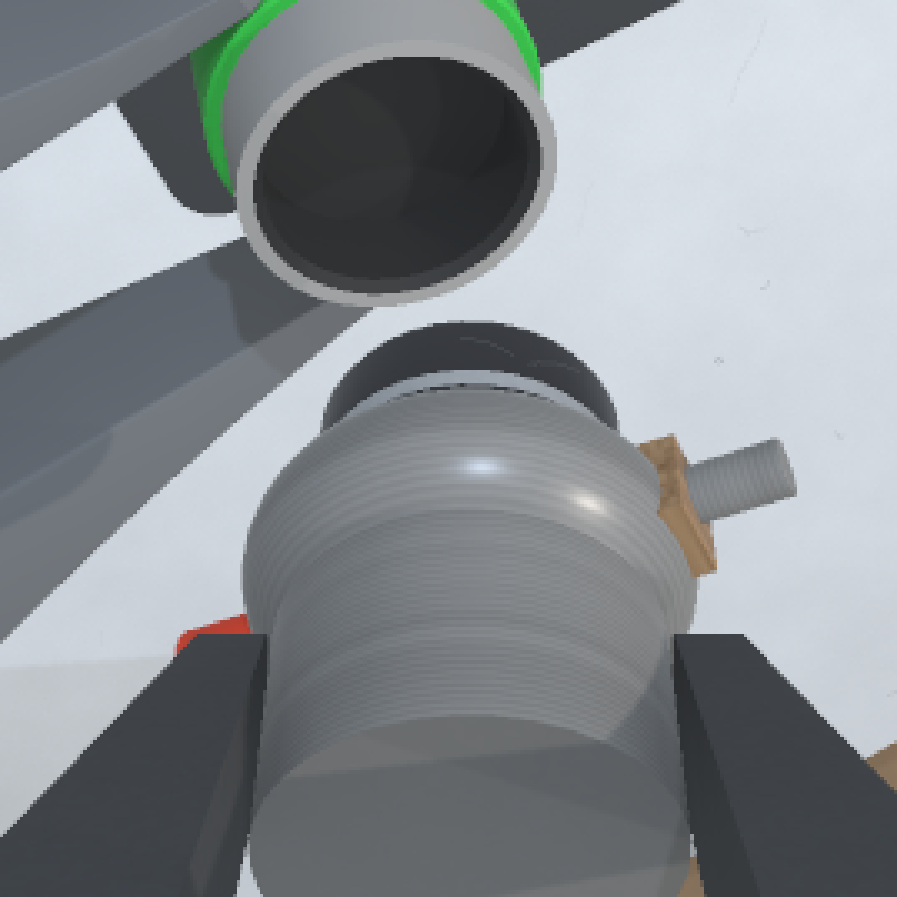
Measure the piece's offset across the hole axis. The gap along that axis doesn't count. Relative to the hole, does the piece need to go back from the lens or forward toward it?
Forward toward the lens, 7 mm.
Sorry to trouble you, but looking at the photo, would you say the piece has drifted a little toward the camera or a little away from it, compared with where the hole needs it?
away
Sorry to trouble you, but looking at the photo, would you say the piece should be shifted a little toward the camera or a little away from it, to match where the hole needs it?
toward
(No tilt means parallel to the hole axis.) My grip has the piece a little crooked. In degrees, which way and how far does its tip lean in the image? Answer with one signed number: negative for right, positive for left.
-12°
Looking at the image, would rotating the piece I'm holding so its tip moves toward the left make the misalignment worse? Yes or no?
No
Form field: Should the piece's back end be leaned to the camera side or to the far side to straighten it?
The back end should be leaned 5° to the far side.
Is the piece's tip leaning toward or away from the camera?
It's leaning away from the camera.
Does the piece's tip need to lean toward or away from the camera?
It needs to lean toward the camera.
